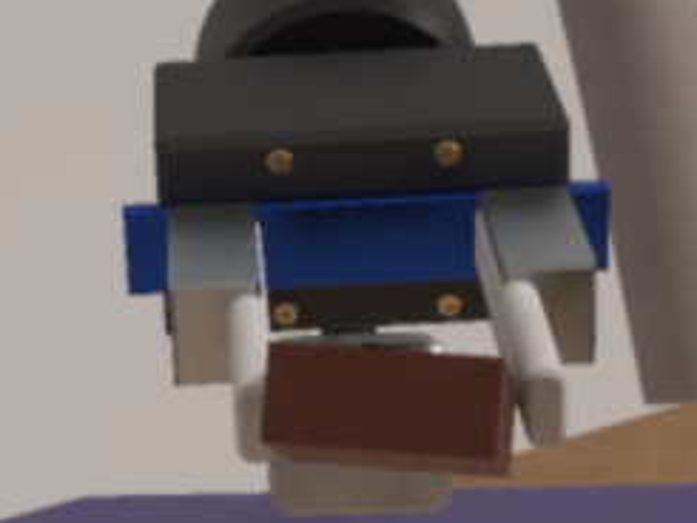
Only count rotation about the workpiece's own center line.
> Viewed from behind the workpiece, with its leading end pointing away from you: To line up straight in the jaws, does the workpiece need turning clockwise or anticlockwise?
clockwise
